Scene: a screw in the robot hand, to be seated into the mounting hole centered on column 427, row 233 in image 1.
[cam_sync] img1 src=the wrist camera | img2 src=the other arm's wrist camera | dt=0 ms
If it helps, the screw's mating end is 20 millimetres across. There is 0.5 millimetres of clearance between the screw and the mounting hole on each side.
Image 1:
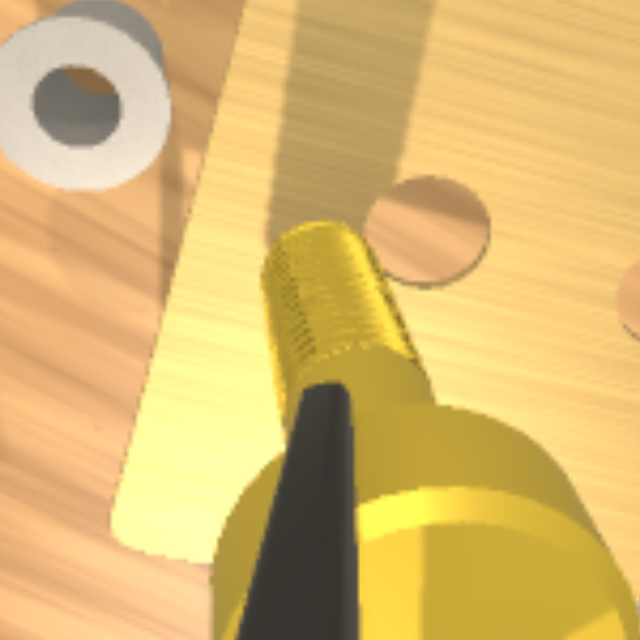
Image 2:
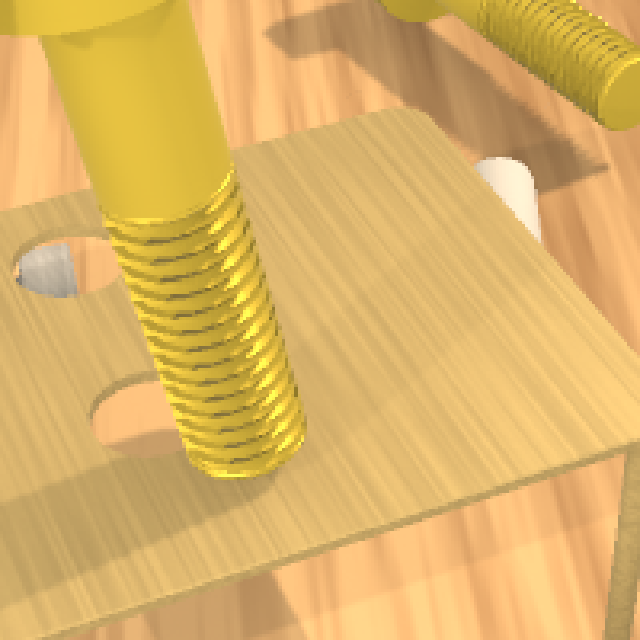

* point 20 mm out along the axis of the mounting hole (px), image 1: [439, 294]
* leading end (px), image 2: [247, 438]

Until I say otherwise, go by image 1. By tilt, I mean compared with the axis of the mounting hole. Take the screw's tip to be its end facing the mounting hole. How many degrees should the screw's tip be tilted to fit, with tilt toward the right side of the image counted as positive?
6°

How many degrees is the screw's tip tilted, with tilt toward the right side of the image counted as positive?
-6°
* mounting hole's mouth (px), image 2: [152, 412]

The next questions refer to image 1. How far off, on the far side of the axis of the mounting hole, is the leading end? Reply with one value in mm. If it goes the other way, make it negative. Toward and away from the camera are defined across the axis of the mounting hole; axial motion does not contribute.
4.3
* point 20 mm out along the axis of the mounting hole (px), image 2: [139, 314]

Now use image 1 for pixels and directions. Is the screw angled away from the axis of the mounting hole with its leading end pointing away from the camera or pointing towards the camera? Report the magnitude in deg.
7° away

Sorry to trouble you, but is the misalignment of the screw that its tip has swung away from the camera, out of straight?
Yes
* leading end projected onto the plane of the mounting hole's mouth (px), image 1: [320, 267]
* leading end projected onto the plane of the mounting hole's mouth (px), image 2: [248, 452]

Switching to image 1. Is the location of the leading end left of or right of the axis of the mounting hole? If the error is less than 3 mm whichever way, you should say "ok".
left
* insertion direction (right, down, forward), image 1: [-0.05, -0.44, 0.90]
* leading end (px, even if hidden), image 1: [320, 275]
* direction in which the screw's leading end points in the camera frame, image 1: [-0.15, -0.31, 0.94]
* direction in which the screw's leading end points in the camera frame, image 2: [0.20, 0.67, 0.72]

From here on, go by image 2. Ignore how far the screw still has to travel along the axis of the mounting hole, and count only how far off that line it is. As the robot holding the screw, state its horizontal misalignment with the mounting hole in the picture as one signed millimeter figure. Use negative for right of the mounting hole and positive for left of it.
-14.5 mm
